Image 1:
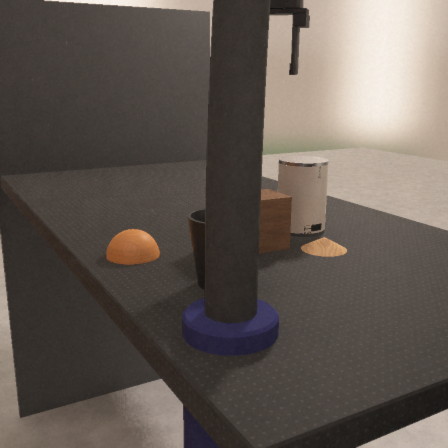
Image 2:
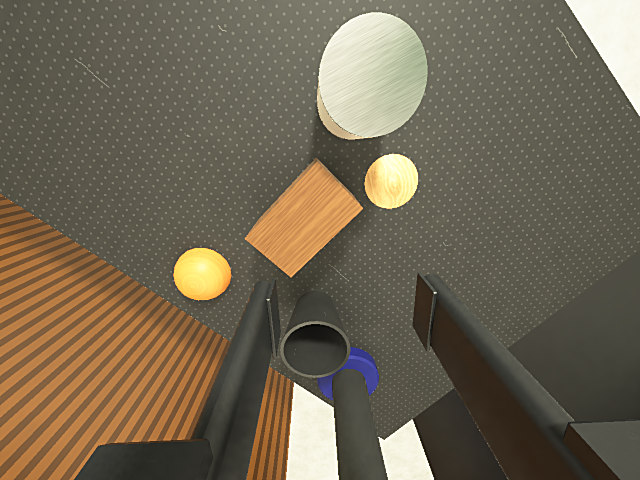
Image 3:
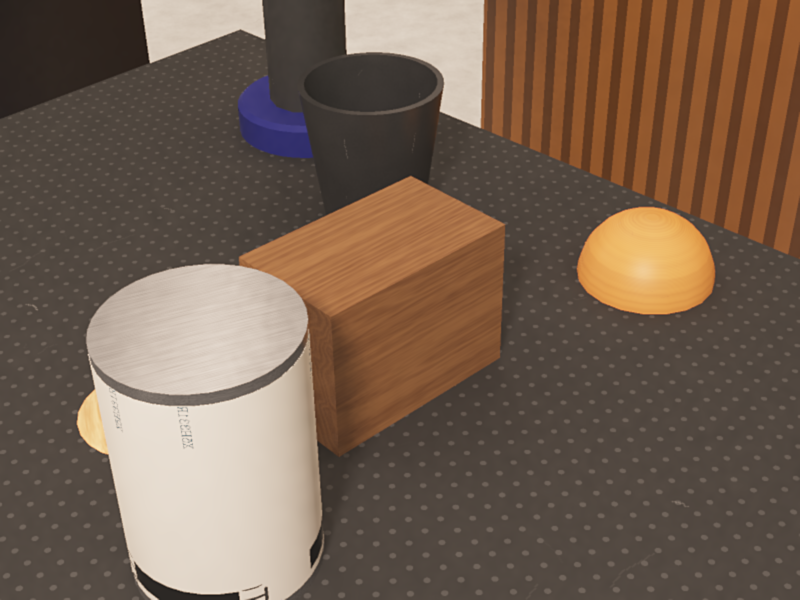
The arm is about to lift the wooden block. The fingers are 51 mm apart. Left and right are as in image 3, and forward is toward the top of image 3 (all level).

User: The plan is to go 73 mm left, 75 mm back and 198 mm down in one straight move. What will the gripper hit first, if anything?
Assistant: The can
